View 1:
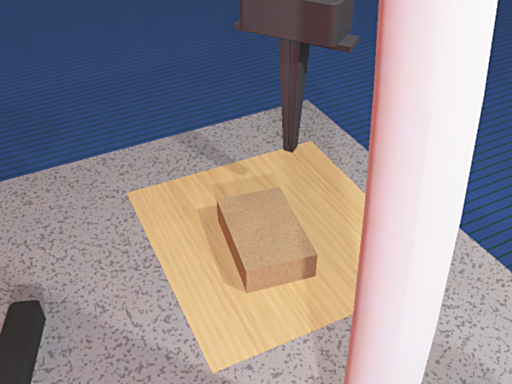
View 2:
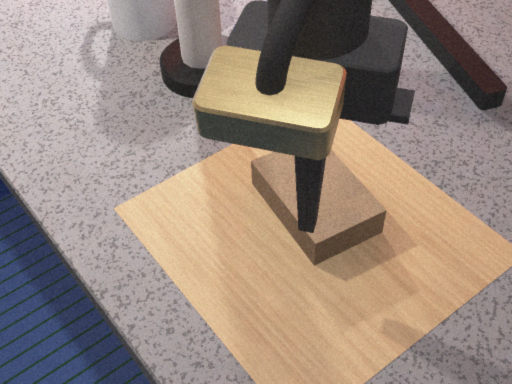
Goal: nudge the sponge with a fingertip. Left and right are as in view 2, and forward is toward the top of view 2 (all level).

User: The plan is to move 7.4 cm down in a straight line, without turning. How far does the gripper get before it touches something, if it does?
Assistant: About 6.8 cm
